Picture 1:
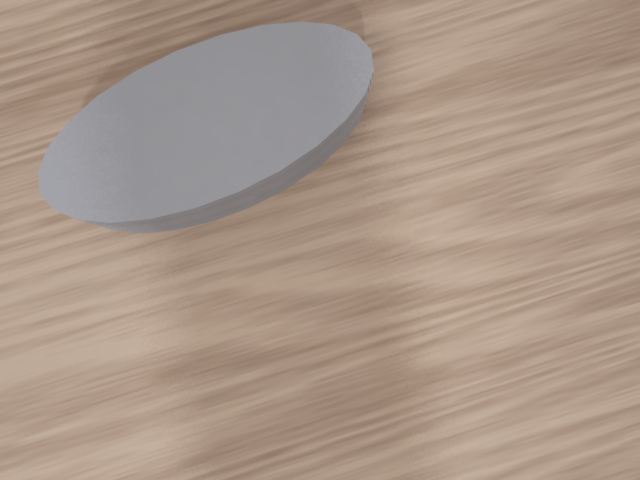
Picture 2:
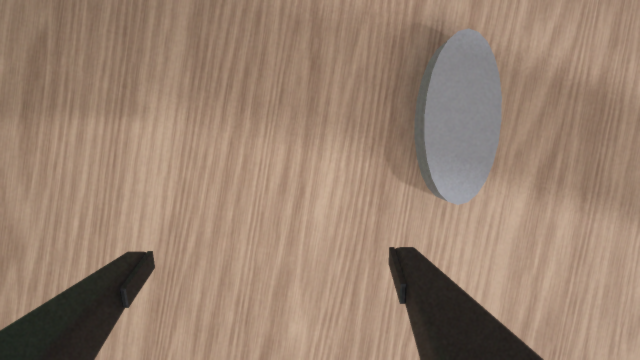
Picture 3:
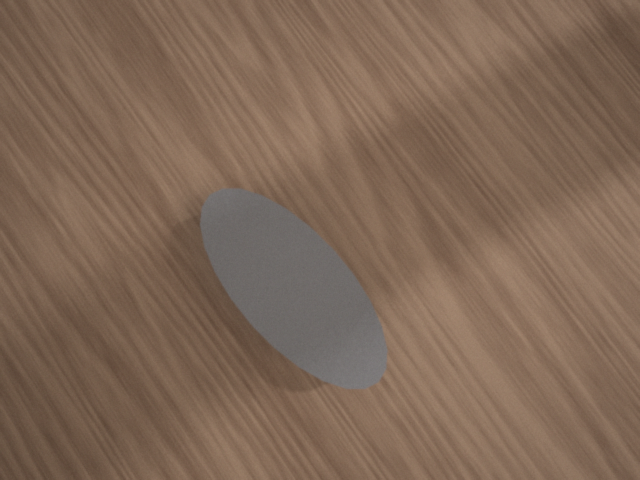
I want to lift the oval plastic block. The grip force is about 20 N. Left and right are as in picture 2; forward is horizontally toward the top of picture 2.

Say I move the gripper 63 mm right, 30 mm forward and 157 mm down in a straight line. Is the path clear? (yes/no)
no
